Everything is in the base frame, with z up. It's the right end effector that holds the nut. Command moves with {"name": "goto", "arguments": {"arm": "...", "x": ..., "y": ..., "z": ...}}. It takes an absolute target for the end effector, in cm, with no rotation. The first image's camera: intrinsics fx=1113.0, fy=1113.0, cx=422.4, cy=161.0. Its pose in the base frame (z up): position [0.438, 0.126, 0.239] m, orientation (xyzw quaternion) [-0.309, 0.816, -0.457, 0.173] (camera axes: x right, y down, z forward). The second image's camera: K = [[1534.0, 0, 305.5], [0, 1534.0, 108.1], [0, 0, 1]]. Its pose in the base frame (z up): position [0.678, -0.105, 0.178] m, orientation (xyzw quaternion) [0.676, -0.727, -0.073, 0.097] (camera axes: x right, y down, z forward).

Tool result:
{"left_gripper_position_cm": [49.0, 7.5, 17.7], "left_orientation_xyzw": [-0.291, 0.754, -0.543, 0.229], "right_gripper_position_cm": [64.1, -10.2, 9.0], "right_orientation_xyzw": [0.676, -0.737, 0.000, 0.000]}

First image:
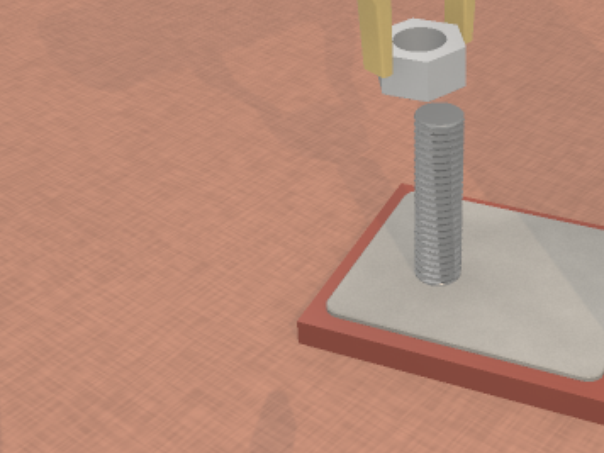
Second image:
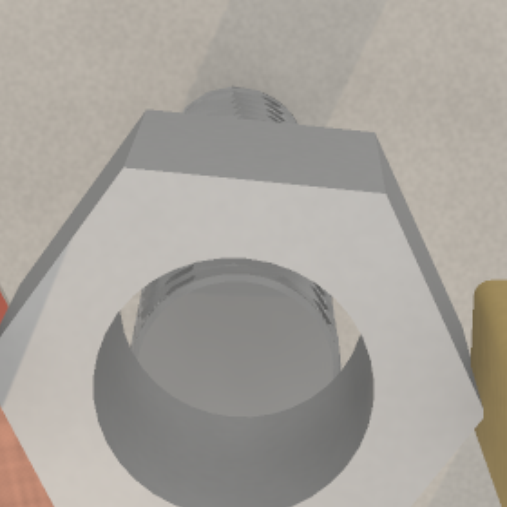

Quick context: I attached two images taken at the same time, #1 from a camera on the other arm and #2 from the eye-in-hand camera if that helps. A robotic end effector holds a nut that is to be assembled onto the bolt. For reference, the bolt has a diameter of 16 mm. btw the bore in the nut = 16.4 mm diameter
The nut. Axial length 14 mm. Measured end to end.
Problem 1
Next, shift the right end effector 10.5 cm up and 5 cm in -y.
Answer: {"name": "goto", "arguments": {"arm": "right", "x": 64.1, "y": -15.2, "z": 19.5}}
